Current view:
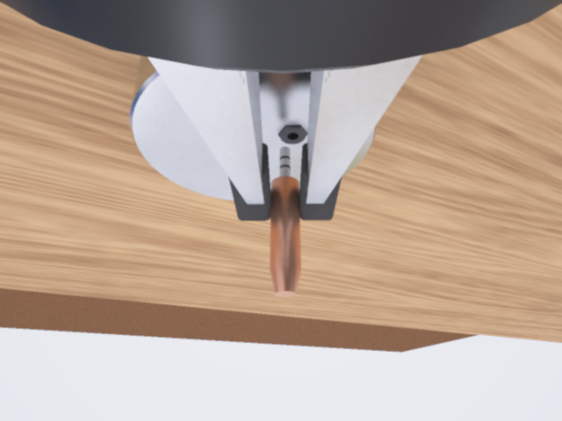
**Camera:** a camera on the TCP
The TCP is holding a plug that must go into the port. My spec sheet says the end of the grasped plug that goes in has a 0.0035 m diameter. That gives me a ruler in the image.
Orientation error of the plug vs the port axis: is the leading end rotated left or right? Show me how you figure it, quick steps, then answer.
Leading end at (285,148)
50 mm back along its center line: (285,292)
If it were straight, that would be at (291,292)
The difference has a component of 6.3 px left
At about 3.57 px/mm, that's 6.3 / 3.57 = 1.8 mm
Its back end leans asin(1.8 / 50) = 2° that way, so its leading end points right
Answer: Right
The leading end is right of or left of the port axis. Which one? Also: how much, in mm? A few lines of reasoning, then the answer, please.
Leading end at (285,148), port at (293,136)
Gap along the axis ≈ 5.2 mm
Pushed straight in, it lands at (284,136)
Its miss has a component of 8.5 px left
Scale that way ≈ 2.9 px/mm
Offset = 8.5 / 2.9 = 2.9 mm
Answer: Left, 2.9 mm
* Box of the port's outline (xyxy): [287, 132, 298, 140]
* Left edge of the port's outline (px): (287,136)
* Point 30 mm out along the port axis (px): (297,213)
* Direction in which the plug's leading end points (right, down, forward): [0.00, -0.88, 0.47]
